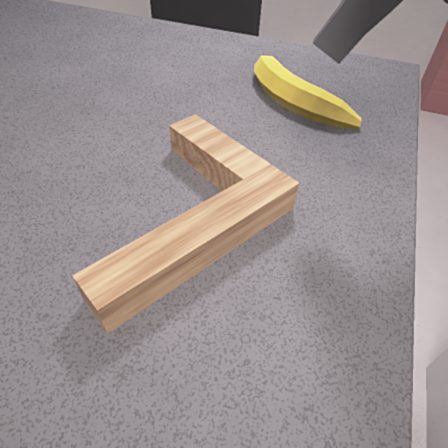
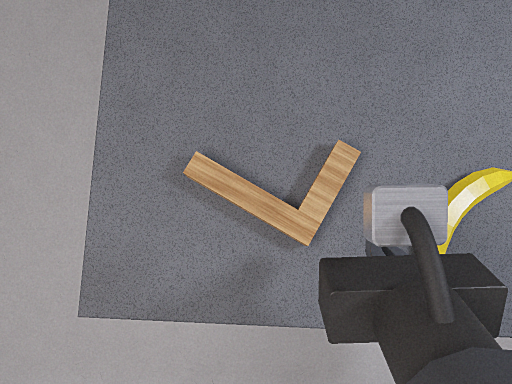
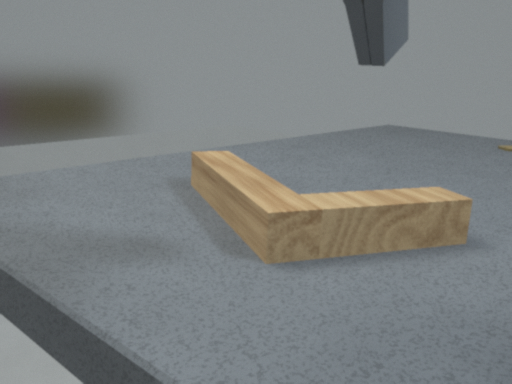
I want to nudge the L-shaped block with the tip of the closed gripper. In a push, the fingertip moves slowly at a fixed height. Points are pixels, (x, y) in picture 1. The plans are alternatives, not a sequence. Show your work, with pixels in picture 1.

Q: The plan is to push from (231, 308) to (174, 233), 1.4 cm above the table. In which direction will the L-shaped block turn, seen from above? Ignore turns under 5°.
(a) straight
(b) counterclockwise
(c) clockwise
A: Center of mass: (207, 203)
Looking along the push, its line passes 3.6 cm left of the center of mass.
Pushing on the left turns it clockwise.
Answer: c

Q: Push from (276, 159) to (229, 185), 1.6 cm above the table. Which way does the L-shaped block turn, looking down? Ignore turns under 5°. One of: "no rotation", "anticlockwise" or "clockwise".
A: Center of mass: (207, 203)
Looking along the push, its line passes 0.2 cm right of the center of mass.
That leaves almost no lever to turn it.
Answer: no rotation

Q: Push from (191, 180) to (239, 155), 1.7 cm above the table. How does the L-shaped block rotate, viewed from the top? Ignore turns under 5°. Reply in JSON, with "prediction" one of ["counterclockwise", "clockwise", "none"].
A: Center of mass: (207, 203)
Looking along the push, its line passes 2.5 cm left of the center of mass.
Pushing on the left turns it clockwise.
Answer: {"prediction": "clockwise"}

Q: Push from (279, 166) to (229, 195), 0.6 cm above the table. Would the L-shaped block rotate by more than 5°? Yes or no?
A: Center of mass: (207, 203)
Looking along the push, its line passes 0.2 cm right of the center of mass.
That leaves almost no lever to turn it.
Answer: No

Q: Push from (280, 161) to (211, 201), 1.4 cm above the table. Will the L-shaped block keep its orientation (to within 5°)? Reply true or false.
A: Center of mass: (207, 203)
Looking along the push, its line passes 0.1 cm left of the center of mass.
That leaves almost no lever to turn it.
Answer: true
